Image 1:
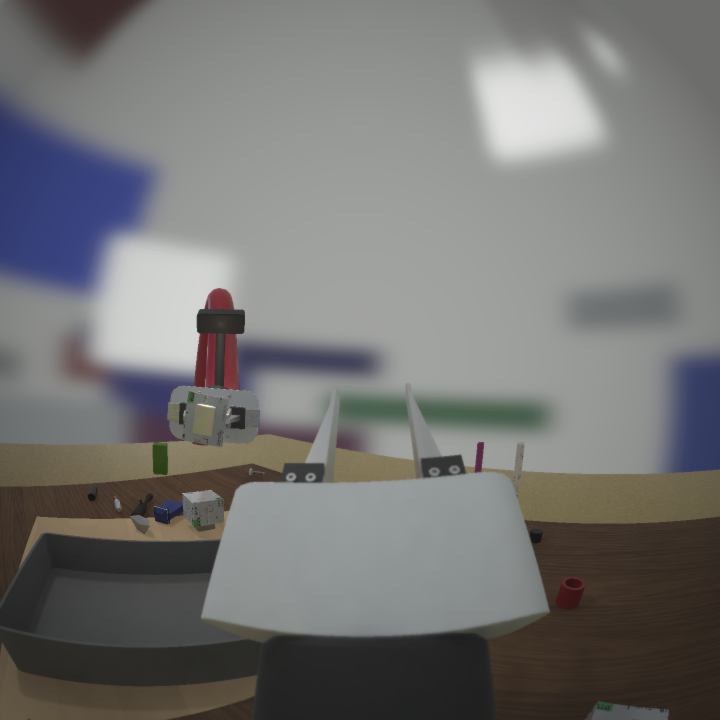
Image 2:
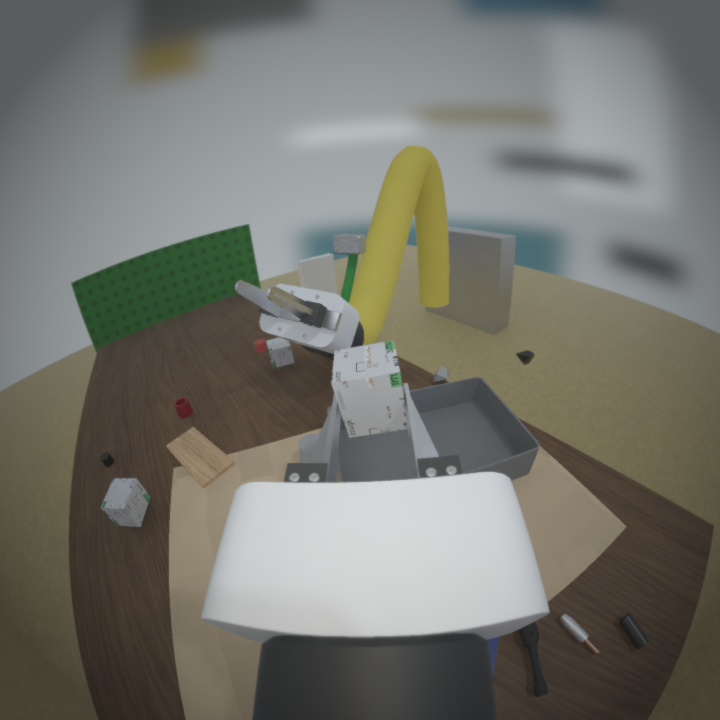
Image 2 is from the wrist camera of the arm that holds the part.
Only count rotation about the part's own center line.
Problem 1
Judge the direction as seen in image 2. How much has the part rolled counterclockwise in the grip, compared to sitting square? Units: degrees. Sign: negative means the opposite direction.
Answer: +6
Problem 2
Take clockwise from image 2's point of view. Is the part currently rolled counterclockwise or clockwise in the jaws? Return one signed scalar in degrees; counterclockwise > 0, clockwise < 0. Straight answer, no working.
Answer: +6
